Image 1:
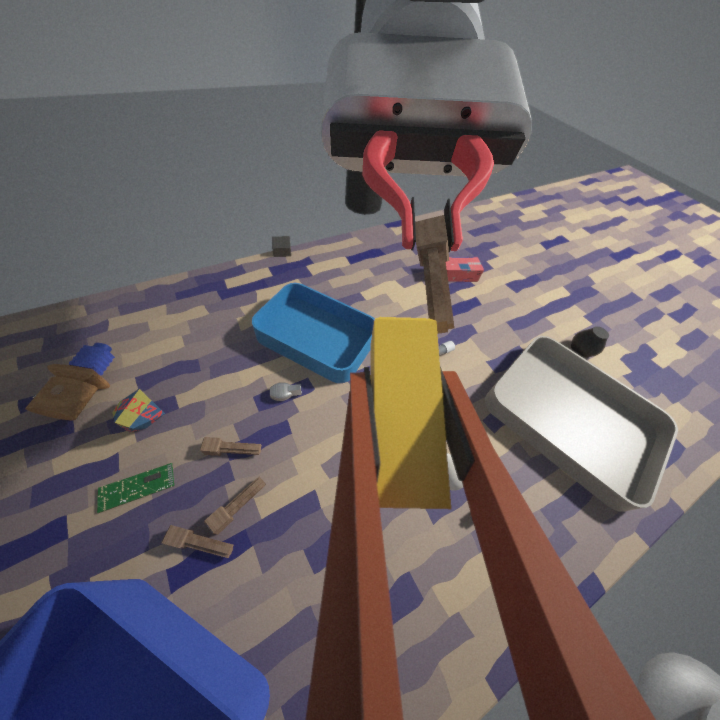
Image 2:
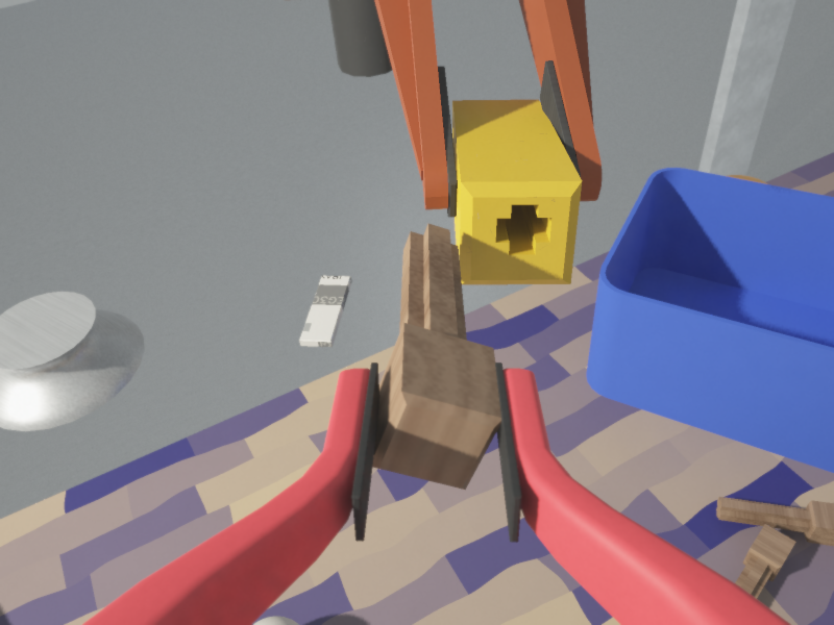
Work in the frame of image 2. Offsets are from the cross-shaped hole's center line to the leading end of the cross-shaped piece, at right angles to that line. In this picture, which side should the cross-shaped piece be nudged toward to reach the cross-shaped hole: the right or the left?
It should be nudged toward the right.

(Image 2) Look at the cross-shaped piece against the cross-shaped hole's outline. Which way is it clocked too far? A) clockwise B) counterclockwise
A

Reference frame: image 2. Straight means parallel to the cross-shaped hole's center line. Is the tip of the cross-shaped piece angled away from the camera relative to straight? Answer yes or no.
no

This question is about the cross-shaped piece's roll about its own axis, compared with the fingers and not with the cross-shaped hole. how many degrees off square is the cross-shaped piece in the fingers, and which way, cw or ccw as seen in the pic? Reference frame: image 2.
20° cw
